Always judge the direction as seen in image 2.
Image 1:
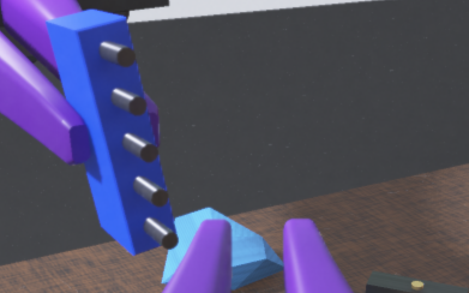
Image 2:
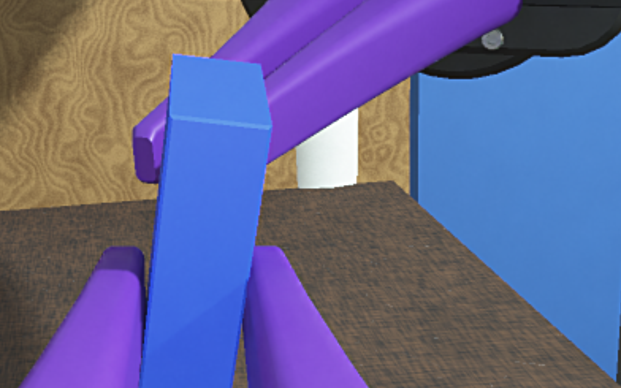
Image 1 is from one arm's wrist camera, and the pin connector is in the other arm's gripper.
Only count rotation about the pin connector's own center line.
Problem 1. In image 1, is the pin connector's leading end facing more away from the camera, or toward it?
Toward
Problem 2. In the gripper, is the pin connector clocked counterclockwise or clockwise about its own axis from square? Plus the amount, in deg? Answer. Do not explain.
7° clockwise
